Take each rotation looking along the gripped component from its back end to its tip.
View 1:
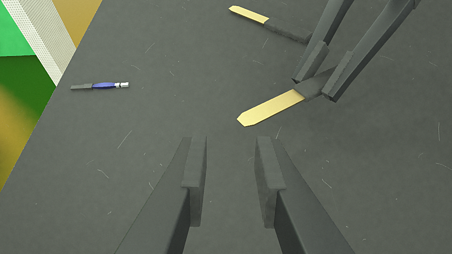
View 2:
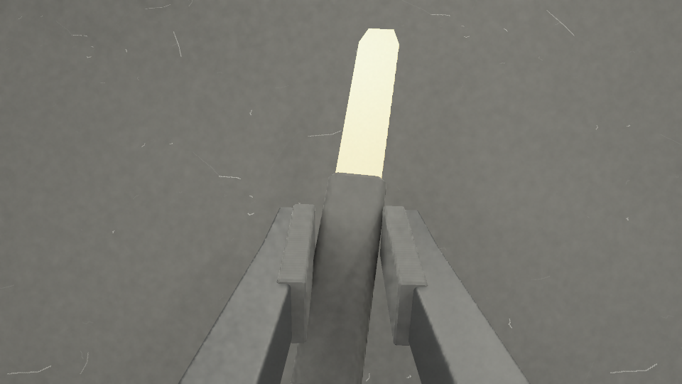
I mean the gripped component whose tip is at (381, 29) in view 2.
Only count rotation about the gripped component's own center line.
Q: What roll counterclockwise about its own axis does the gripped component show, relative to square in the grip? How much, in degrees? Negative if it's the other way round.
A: 6
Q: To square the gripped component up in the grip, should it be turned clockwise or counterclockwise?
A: clockwise
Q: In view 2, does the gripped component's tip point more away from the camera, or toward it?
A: away
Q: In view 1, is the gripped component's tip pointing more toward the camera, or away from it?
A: toward
